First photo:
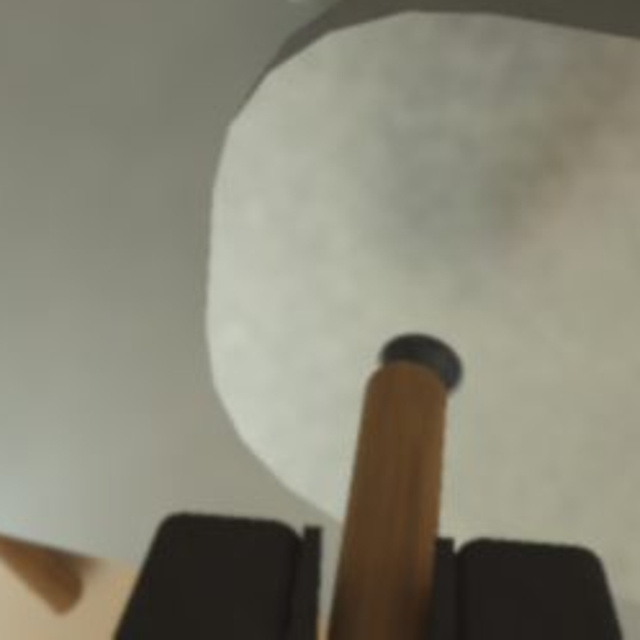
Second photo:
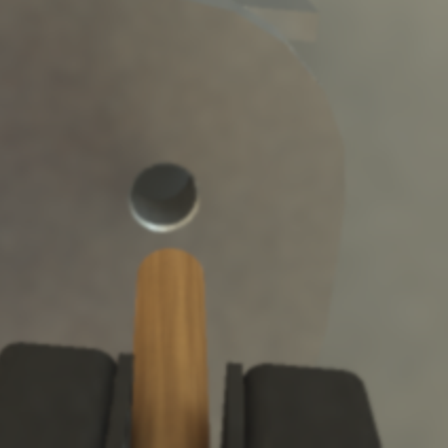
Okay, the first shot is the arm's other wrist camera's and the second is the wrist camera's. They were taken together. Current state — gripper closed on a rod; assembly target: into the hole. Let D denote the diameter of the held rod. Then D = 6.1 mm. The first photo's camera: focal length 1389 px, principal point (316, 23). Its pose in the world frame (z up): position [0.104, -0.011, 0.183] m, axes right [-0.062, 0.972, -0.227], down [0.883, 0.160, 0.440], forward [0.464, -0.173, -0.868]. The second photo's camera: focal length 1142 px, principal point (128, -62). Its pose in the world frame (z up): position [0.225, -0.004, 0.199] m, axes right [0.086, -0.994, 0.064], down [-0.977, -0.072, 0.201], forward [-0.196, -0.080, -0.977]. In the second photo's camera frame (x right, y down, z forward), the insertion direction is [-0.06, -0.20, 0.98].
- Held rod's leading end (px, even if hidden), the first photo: (406, 391)
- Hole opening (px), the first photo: (420, 368)
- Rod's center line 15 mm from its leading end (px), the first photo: (390, 532)
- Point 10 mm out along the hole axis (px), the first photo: (398, 457)
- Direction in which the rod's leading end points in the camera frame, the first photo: [0.13, -0.35, 0.93]
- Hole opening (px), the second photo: (164, 196)
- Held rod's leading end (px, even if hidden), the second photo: (170, 273)
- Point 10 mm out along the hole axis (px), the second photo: (175, 244)
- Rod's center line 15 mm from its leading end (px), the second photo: (169, 385)
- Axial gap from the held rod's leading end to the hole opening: 0.75 cm
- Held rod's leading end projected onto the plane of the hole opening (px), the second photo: (163, 236)
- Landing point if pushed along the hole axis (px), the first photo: (422, 327)
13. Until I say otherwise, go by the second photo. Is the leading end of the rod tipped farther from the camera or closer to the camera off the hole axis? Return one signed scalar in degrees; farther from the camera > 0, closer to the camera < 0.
-5
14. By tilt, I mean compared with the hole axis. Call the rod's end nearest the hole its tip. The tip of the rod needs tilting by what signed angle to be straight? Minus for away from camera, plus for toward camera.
-5°
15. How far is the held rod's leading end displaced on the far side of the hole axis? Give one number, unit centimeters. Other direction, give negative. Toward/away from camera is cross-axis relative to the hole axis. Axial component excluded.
0.40
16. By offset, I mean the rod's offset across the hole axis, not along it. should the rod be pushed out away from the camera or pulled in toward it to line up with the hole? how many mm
pulled in toward the camera, 4.0 mm
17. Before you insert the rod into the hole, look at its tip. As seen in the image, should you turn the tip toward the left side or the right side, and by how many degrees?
The left side, 7 degrees
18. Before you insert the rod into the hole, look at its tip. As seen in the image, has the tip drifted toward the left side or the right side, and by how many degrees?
The right side, 7 degrees
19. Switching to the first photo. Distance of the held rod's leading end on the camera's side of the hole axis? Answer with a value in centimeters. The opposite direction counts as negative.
0.40
